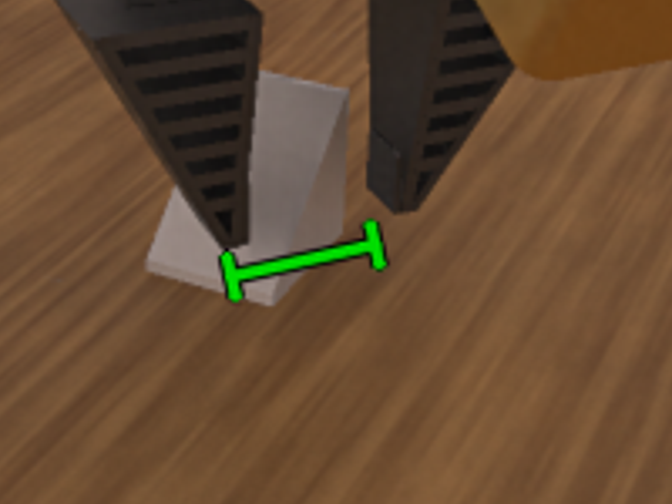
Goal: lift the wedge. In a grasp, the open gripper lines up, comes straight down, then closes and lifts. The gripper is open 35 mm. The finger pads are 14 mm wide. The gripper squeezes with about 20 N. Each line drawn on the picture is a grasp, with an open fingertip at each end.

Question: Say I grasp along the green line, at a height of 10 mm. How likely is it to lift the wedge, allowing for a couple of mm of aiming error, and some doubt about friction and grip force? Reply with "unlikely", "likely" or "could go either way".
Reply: unlikely
